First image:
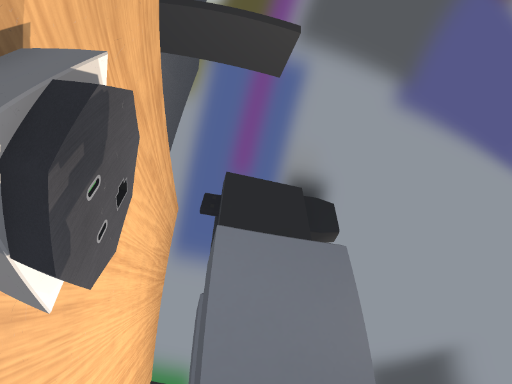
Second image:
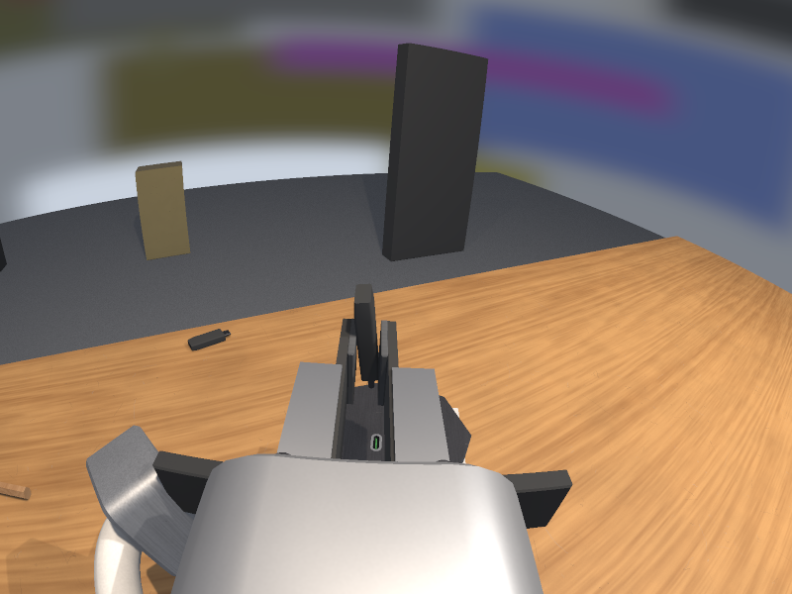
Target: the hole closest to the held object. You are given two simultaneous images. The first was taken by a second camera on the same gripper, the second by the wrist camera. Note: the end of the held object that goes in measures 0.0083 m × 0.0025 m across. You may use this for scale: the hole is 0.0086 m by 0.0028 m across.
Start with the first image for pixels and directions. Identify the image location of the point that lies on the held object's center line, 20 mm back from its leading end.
(266, 212)
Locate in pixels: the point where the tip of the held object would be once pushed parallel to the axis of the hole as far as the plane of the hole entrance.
(92, 178)
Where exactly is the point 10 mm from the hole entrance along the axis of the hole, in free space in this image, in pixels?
(120, 193)
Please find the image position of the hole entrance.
(93, 187)
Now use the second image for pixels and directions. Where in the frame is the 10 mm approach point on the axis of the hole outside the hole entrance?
(377, 427)
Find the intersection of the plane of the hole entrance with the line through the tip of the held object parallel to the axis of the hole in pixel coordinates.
(368, 441)
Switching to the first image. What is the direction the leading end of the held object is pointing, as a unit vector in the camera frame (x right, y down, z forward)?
[-0.99, -0.15, -0.06]
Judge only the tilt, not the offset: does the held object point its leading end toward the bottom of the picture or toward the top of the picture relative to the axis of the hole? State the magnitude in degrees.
2° down
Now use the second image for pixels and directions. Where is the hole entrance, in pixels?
(376, 442)
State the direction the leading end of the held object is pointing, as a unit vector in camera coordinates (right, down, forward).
[0.04, 0.86, 0.51]
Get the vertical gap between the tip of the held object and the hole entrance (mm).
37.1
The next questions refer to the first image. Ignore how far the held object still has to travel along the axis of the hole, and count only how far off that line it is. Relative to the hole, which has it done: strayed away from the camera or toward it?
toward
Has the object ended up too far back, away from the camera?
No
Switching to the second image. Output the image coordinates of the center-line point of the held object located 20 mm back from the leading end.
(367, 343)
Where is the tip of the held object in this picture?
(371, 381)
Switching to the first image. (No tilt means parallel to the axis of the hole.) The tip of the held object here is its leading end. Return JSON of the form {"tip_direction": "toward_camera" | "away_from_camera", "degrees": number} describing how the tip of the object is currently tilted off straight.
{"tip_direction": "away_from_camera", "degrees": 7}
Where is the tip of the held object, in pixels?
(202, 202)
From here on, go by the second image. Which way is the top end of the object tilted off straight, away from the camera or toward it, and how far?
Toward the camera, 4 degrees
